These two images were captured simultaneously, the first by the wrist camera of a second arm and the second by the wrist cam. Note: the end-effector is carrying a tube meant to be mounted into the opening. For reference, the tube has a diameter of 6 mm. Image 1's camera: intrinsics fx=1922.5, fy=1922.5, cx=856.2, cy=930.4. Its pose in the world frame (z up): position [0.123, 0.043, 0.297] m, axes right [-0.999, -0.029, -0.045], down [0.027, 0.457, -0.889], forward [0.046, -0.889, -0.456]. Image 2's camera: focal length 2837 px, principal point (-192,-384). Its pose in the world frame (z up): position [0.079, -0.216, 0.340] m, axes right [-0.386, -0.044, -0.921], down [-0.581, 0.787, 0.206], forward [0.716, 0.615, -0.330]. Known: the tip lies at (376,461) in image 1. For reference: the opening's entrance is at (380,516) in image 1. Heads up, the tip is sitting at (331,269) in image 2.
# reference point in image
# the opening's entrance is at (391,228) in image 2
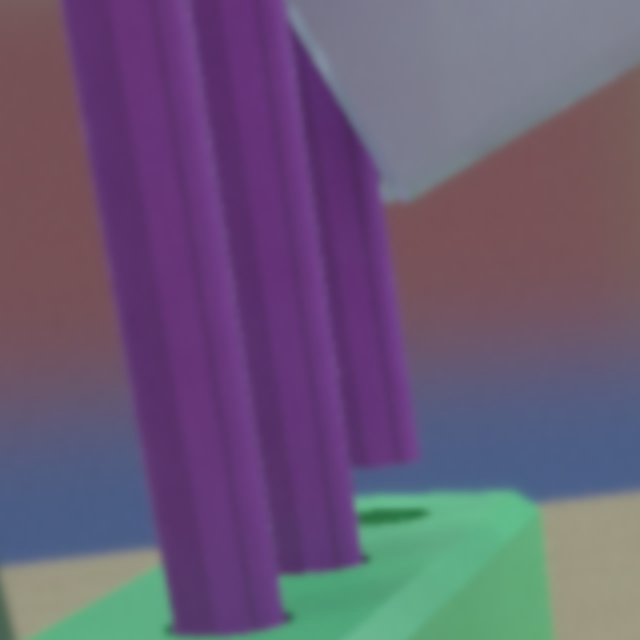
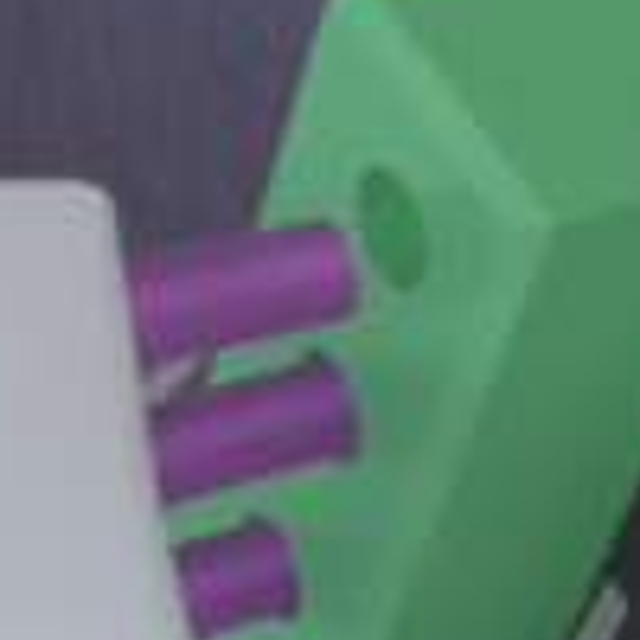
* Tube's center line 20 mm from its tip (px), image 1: (327,150)
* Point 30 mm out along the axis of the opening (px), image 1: (318,50)
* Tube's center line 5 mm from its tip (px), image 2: (255,287)
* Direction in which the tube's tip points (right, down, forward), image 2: [0.92, -0.11, 0.37]
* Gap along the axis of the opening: 4.0 mm
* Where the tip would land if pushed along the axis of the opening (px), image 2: (390,253)
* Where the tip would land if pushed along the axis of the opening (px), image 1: (383,520)
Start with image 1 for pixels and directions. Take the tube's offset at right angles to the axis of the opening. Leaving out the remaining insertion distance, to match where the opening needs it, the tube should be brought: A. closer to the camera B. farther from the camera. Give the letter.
B
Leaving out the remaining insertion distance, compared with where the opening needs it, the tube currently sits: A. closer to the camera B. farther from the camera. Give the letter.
A
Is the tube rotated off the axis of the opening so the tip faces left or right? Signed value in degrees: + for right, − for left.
1
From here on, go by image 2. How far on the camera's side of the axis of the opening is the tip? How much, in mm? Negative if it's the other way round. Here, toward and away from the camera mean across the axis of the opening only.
-0.9
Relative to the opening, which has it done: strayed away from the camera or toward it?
away
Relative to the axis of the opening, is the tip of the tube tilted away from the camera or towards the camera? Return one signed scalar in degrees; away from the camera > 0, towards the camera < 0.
0
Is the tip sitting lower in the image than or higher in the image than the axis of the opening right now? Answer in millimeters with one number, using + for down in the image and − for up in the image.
1.3
